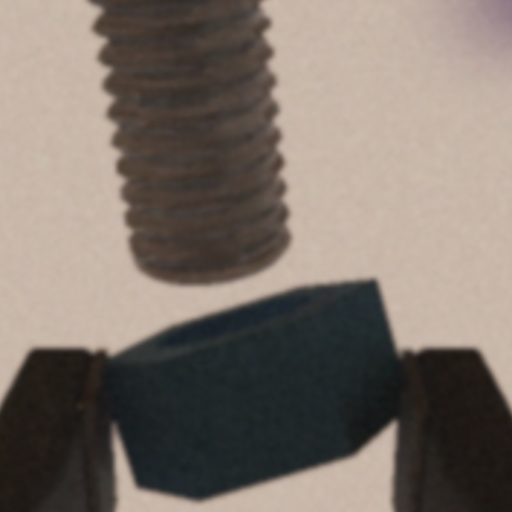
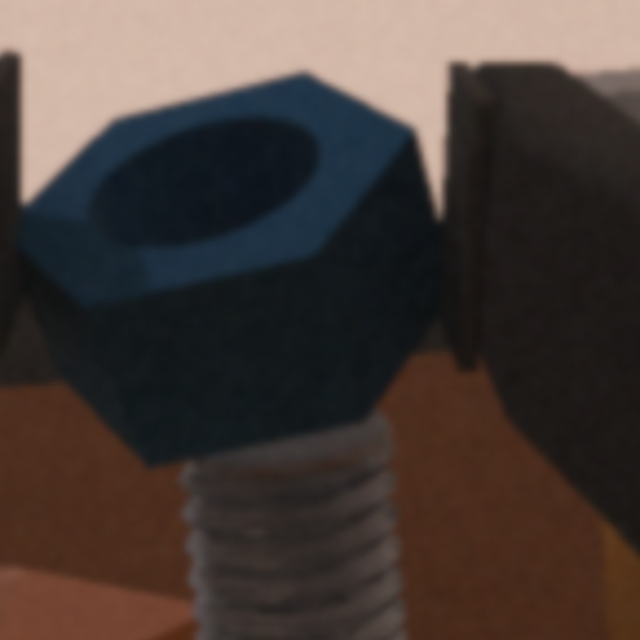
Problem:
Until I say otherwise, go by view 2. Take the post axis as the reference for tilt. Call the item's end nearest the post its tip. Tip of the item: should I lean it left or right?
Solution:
Left.

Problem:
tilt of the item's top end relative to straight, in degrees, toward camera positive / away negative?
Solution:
+19°

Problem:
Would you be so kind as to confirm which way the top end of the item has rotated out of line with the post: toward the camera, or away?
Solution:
Toward

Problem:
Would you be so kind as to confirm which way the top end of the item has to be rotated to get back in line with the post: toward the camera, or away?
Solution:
Away

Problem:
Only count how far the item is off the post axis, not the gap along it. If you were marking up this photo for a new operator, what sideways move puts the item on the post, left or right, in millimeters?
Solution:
Right, 2 mm

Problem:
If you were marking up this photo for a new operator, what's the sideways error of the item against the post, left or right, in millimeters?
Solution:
Left, 2 mm
